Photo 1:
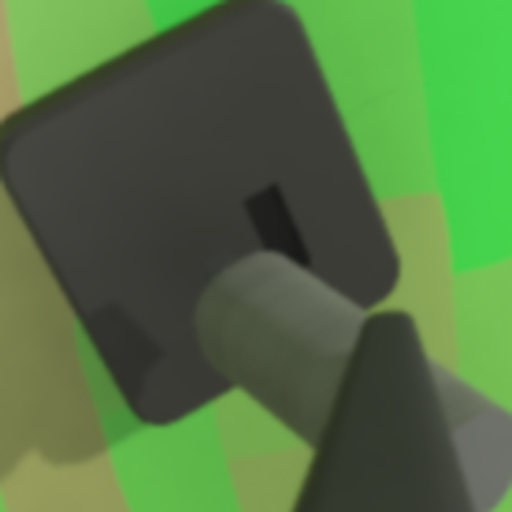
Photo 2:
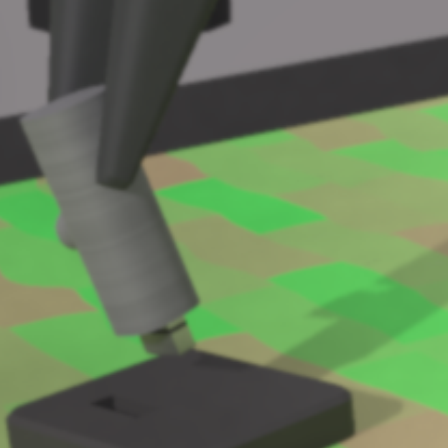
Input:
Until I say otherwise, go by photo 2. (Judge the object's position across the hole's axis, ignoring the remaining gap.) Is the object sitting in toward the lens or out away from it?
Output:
out
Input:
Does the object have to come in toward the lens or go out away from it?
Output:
in
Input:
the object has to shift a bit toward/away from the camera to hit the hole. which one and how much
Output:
toward, 6 mm
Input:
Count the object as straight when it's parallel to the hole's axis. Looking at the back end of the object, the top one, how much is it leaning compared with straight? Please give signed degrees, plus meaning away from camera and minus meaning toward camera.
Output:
+3°
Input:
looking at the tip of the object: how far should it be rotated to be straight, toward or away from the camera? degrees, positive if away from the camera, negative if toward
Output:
+3°
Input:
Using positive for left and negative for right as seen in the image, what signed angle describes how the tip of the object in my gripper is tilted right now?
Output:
-16°
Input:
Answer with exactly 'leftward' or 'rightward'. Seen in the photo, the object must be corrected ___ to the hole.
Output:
leftward
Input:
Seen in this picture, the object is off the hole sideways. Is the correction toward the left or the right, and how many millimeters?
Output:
Toward the left, 8 mm
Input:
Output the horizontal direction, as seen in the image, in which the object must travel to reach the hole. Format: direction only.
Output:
left
